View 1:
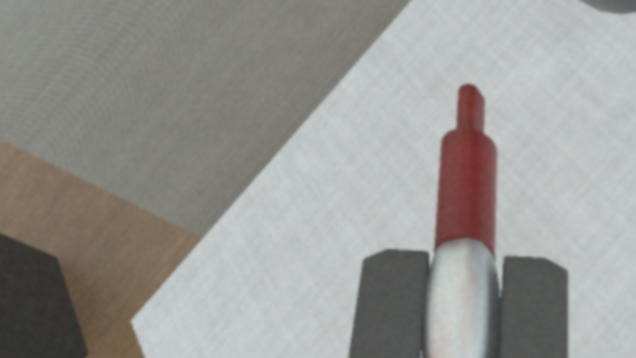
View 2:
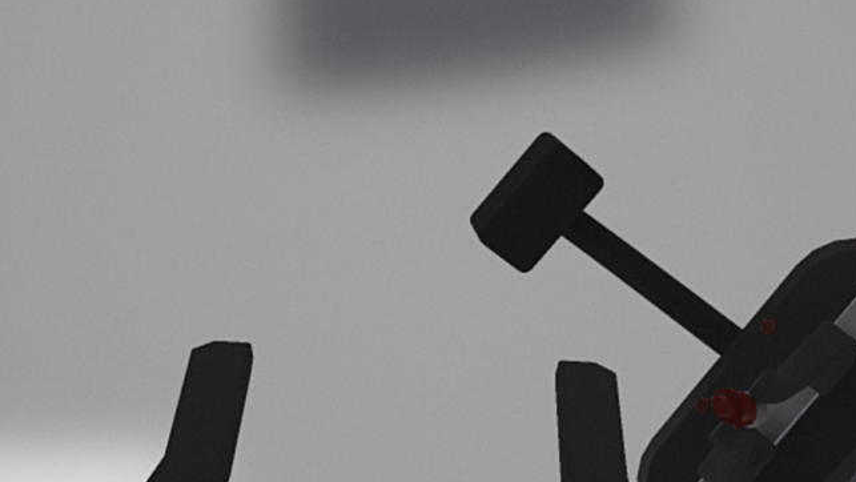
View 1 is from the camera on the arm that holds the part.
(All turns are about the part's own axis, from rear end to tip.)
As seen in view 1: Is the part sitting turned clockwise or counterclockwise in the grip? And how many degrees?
counterclockwise, 26°
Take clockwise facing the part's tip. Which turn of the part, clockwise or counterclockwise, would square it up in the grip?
counterclockwise
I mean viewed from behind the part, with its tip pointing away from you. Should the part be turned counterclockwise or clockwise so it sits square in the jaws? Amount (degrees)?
clockwise, 26°
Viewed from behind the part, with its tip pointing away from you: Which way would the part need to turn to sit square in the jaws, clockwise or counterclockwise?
clockwise
